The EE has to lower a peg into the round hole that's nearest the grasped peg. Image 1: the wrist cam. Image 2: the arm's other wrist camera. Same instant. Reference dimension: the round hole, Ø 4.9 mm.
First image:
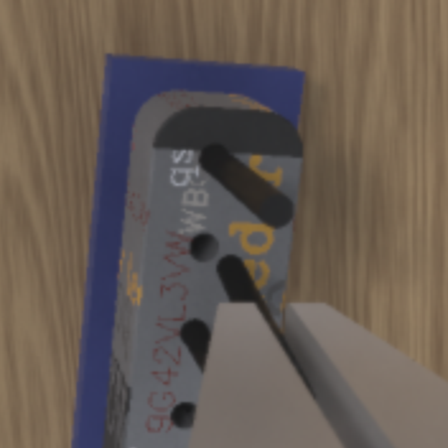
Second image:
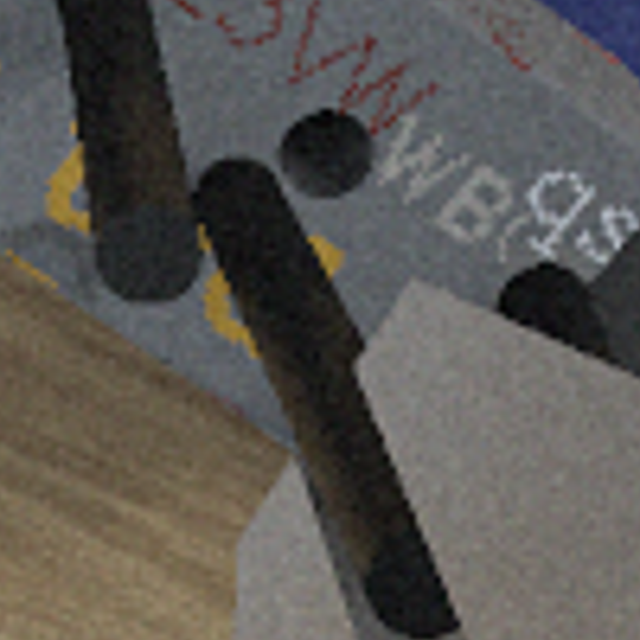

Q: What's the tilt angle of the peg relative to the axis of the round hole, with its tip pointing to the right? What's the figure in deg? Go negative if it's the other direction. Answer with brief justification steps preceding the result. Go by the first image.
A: Tip at (230, 268)
10 mm back along its center line: (239, 286)
If it were straight, that would be at (245, 285)
The difference has a component of 6.0 px to the left
At about 6.4 px/mm, that's 6.0 / 6.4 = 0.9 mm
Its rear end leans asin(0.9 / 10) = 5° that way, so its tip points to the right
=> 5
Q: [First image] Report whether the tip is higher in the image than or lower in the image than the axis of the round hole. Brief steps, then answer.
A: Tip at (230, 268), round hole at (204, 247)
Gap along the axis ≈ 1.6 mm
Pushed straight in, it lands at (228, 265)
Its miss has a component of 18.6 px toward the bottom of the picture
Scale that way ≈ 5.96 px/mm
Offset = 18.6 / 5.96 = 3.1 mm
=> Lower
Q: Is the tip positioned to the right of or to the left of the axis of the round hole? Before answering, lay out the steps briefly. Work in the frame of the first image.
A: Tip at (230, 268), round hole at (204, 247)
Gap along the axis ≈ 1.6 mm
Pushed straight in, it lands at (228, 265)
Its miss has a component of 24.7 px to the right
Scale that way ≈ 6.07 px/mm
Offset = 24.7 / 6.07 = 4.1 mm
=> Right
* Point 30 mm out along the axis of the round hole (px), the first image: (249, 302)
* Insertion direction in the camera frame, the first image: [-0.09, -0.25, 0.96]
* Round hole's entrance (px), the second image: (326, 154)
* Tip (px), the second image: (236, 198)
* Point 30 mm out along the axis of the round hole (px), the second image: (399, 375)
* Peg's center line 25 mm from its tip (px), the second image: (306, 340)
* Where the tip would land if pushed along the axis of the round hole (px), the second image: (233, 187)
